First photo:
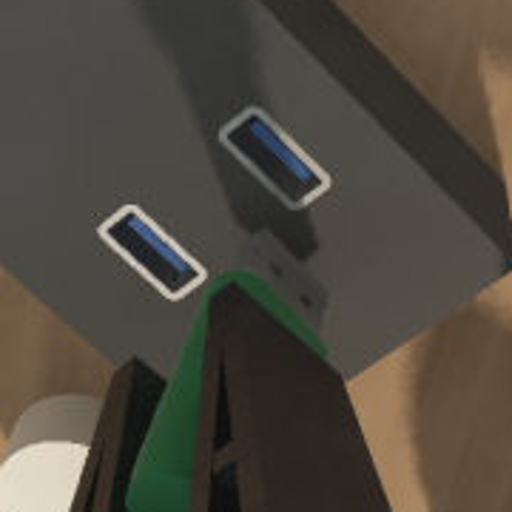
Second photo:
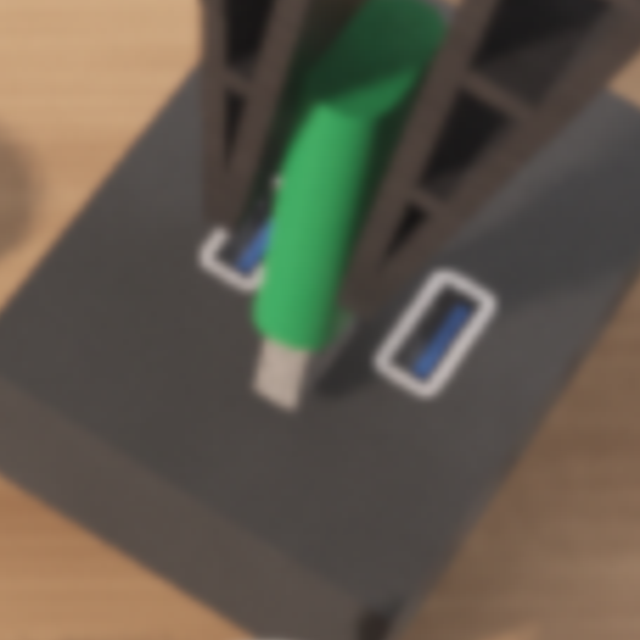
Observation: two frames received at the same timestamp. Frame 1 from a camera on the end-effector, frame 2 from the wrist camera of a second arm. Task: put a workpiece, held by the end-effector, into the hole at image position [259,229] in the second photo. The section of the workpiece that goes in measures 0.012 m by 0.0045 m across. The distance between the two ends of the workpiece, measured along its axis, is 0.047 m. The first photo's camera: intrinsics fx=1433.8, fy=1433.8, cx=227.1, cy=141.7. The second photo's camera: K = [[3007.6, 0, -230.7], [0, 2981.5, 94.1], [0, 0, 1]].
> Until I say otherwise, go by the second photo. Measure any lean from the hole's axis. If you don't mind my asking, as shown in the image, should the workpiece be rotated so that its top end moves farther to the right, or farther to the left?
Its top end should move 3° farther to the right.
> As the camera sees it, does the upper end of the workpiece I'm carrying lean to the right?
No
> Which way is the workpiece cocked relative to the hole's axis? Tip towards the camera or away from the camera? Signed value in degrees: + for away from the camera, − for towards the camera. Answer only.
-6
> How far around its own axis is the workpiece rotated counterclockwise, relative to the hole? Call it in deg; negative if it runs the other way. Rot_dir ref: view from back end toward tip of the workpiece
0
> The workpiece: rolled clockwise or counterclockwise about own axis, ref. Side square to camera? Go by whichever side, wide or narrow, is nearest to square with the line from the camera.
Clockwise
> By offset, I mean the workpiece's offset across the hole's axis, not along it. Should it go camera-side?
No.
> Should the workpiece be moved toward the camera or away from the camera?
away from the camera
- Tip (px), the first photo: x=285, y=269
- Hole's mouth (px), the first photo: x=152, y=252
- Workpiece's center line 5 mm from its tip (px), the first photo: x=278, y=291
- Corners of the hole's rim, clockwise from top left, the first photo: x=104, y=231, x=131, y=210, x=200, y=274, x=173, y=294
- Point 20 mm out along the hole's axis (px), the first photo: x=127, y=350
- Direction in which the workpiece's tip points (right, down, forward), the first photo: [0.21, -0.46, 0.86]
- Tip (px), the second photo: x=304, y=361
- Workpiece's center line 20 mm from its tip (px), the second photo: x=332, y=239
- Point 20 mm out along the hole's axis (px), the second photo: x=289, y=124
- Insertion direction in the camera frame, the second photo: [-0.01, 0.55, 0.83]
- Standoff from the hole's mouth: 1.7 mm
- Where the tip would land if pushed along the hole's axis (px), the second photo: x=301, y=368
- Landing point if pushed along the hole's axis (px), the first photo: x=286, y=261
